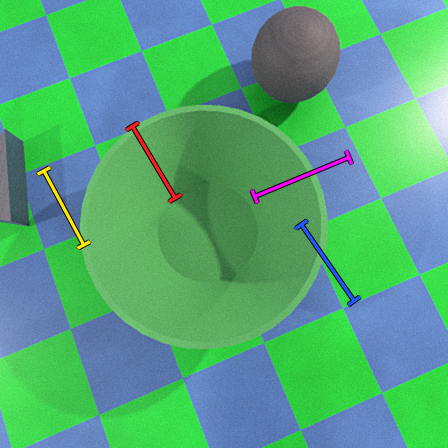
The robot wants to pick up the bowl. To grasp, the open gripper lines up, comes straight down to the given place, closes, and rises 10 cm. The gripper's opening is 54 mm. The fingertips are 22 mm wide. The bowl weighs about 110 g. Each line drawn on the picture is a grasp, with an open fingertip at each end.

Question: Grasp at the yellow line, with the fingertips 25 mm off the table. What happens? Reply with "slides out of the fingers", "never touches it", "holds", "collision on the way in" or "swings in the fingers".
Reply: collision on the way in
